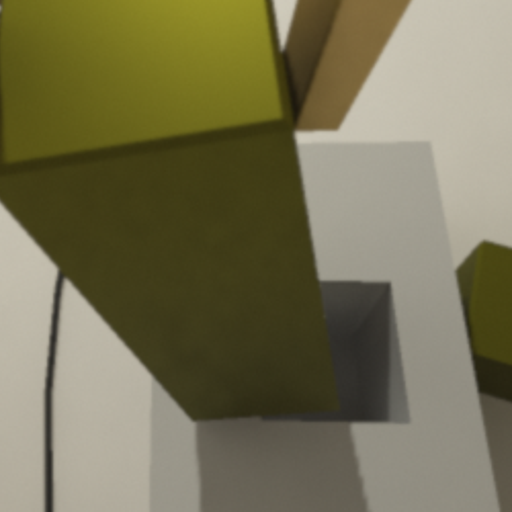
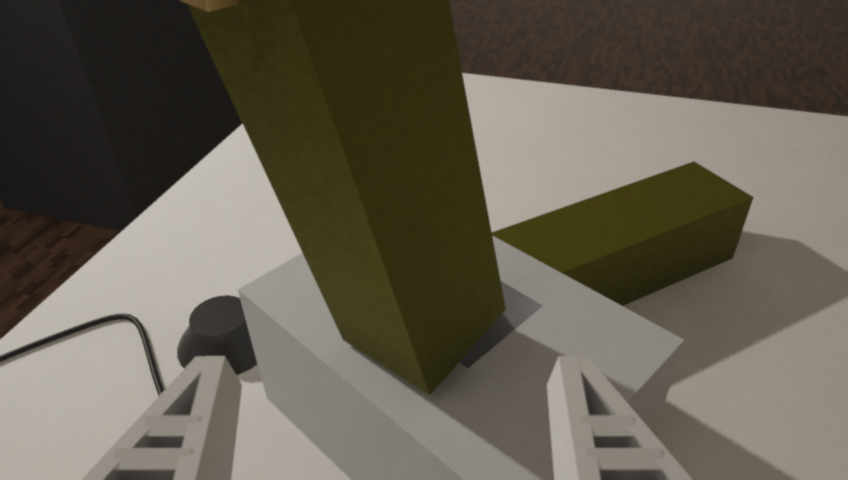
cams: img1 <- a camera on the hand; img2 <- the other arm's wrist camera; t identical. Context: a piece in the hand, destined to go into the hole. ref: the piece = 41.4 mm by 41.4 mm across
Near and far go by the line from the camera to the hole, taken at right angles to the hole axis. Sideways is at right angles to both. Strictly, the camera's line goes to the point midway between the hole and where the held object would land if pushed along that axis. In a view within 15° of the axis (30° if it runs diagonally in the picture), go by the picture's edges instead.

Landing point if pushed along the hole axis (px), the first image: (256, 350)
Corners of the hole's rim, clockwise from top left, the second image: (383, 309), (459, 256), (543, 305), (467, 368)
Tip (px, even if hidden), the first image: (257, 345)
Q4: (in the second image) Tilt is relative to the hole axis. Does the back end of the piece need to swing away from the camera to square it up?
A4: Yes
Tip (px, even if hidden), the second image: (424, 327)
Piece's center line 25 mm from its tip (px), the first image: (245, 316)
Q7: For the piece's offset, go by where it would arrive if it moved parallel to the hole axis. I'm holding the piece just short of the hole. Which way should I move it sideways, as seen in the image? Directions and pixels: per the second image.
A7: Right.
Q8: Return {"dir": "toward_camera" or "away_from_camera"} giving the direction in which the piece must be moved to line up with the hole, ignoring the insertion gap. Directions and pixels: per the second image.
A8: {"dir": "away_from_camera"}
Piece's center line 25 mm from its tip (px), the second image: (408, 279)
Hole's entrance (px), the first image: (328, 348)
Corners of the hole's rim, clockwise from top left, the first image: (254, 280), (390, 281), (411, 423), (261, 420)
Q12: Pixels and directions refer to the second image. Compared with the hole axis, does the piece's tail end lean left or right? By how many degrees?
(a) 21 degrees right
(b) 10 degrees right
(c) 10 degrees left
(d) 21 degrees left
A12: c
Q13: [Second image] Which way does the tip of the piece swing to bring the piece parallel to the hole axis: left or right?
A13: Left
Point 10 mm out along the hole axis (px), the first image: (333, 339)
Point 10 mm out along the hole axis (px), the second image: (463, 287)
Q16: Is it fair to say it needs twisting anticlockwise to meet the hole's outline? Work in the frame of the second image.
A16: No
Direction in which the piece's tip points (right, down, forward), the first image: [0.27, 0.52, 0.81]
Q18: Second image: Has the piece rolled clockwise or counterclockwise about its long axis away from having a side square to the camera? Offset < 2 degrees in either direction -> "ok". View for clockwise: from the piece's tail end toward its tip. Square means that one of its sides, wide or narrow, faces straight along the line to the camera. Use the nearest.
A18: Counterclockwise
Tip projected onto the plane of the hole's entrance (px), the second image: (424, 339)
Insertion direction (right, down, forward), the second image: [0.02, 0.79, 0.62]
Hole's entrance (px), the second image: (463, 307)
